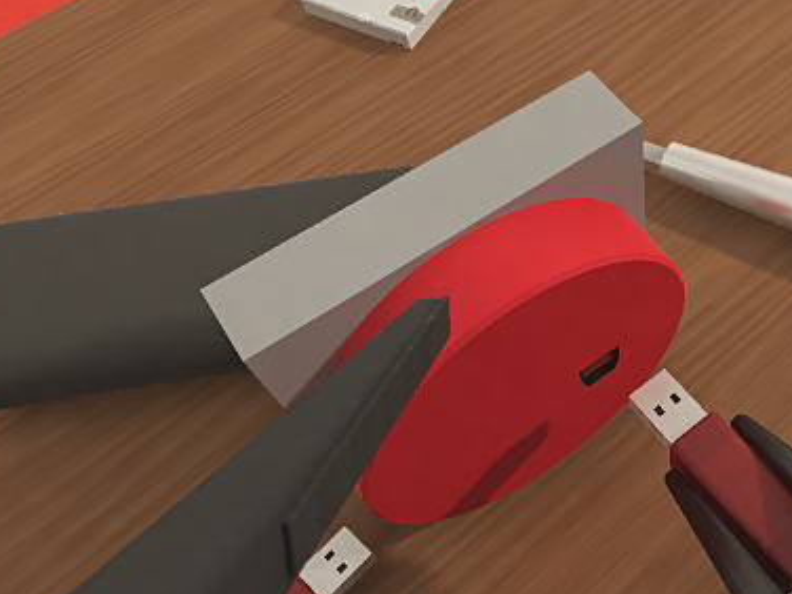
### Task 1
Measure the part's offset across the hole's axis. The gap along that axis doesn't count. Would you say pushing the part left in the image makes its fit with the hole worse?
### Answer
No
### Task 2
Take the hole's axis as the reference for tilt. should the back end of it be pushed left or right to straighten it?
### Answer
left
